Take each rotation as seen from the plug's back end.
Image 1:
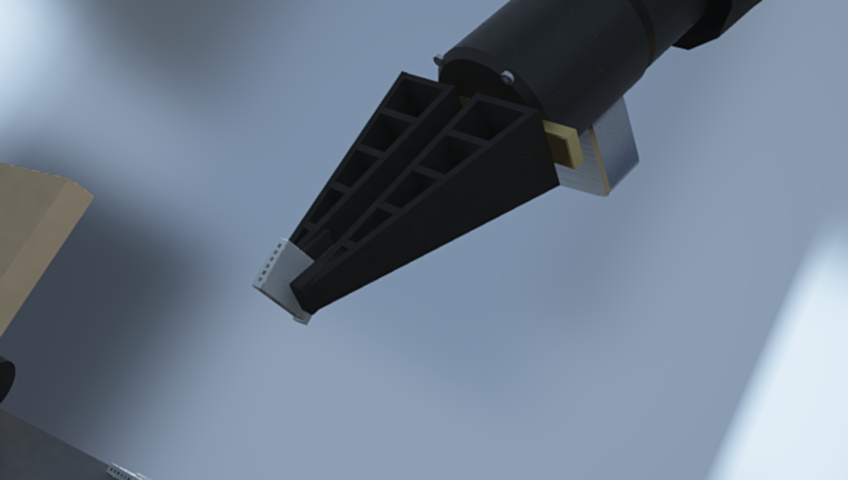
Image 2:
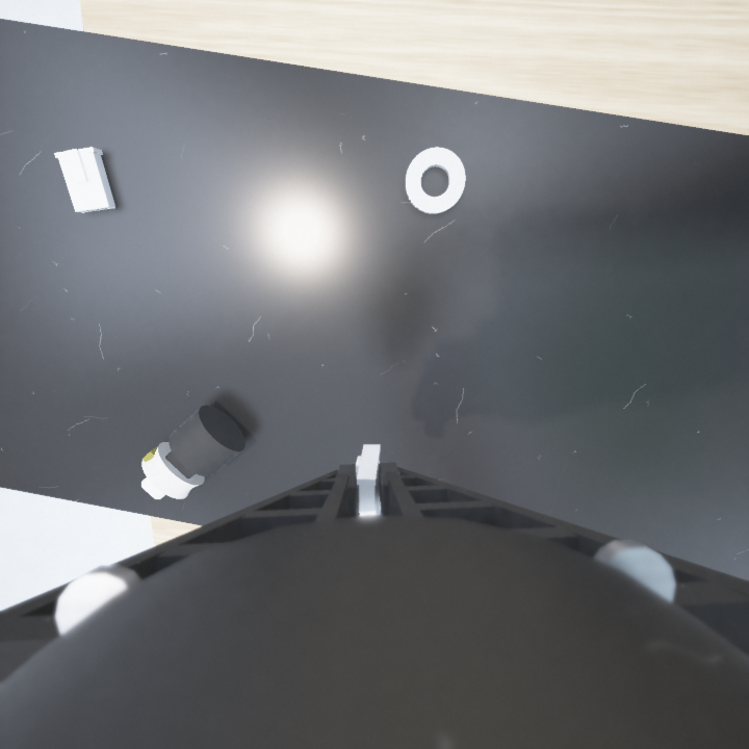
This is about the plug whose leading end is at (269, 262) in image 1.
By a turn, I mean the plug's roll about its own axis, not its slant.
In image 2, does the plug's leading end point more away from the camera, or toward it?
away
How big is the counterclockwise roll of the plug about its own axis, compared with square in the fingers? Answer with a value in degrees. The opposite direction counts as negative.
-6.7
